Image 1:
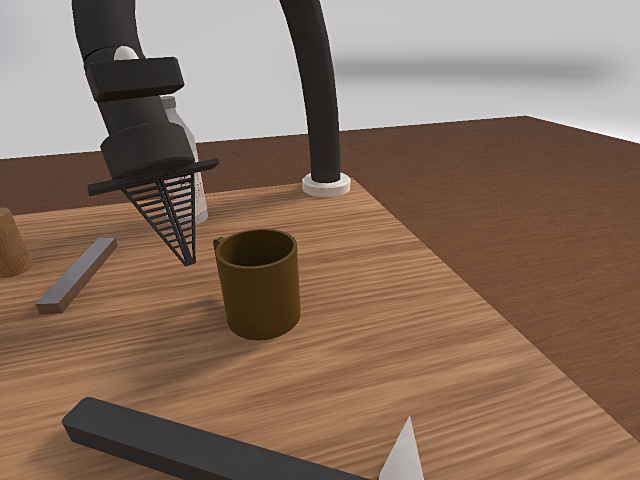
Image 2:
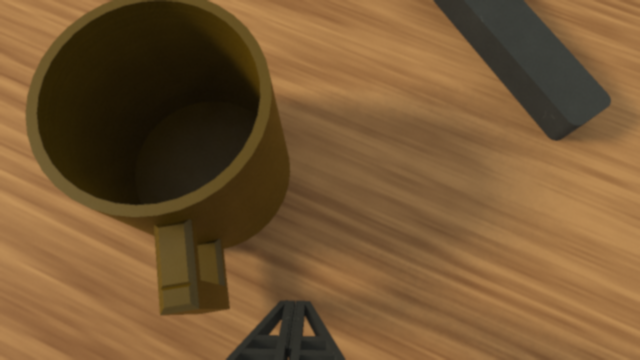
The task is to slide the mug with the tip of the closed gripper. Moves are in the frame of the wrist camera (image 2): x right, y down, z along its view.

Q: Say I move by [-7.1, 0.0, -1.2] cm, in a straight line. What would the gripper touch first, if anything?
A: The mug

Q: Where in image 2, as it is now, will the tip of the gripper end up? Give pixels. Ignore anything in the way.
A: [65, 316]

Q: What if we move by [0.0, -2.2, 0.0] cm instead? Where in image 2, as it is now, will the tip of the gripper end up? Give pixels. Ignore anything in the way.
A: [295, 242]

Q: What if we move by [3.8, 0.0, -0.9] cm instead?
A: [413, 313]

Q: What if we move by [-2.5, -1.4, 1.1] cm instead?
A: [229, 260]
